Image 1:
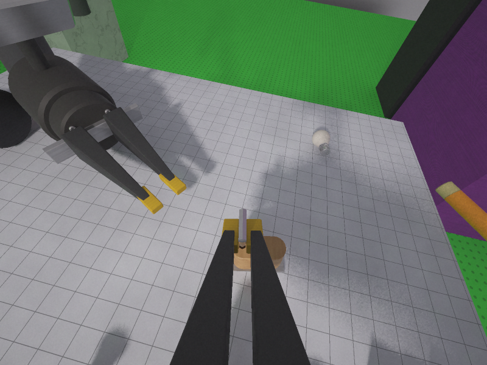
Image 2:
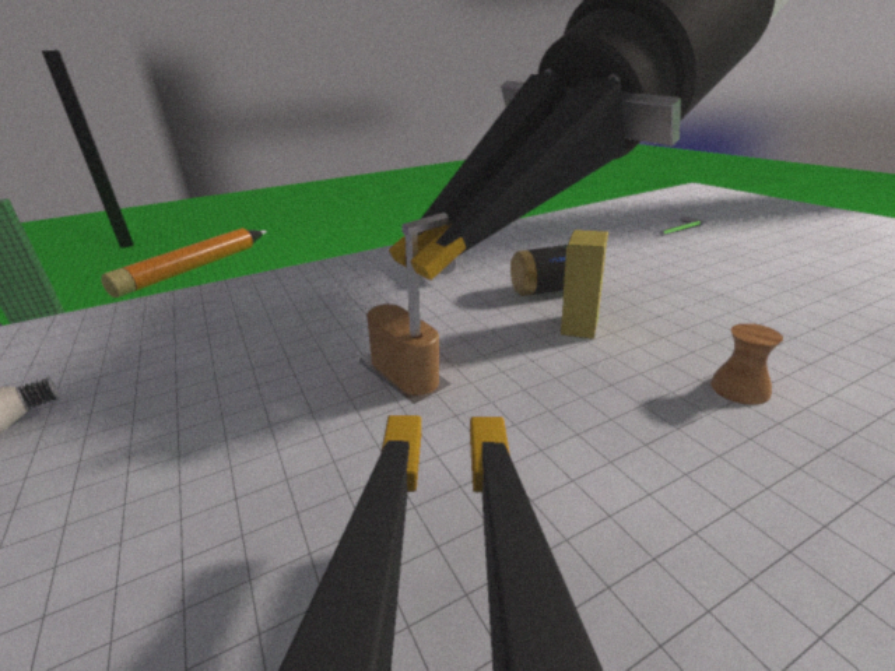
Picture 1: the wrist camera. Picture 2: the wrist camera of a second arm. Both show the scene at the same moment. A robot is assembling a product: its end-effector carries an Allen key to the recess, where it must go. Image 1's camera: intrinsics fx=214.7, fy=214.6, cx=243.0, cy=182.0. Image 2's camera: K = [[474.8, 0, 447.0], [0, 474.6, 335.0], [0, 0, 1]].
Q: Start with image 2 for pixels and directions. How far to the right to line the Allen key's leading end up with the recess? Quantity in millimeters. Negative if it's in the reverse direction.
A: 0.8

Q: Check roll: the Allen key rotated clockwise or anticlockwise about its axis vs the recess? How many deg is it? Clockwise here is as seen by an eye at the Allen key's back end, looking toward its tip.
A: Unclear from this view: probably between 28° clockwise and 8° anticlockwise. A closer look or another angle would help.
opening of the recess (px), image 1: (242, 245)
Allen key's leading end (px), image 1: (242, 244)
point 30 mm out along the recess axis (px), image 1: (242, 229)
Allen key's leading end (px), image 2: (415, 334)
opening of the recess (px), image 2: (416, 335)
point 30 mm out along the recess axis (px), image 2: (414, 273)
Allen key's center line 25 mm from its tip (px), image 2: (413, 282)
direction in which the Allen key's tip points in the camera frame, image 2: [0.00, 0.84, 0.54]
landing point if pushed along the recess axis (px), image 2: (415, 336)
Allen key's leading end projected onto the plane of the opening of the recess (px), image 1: (242, 244)
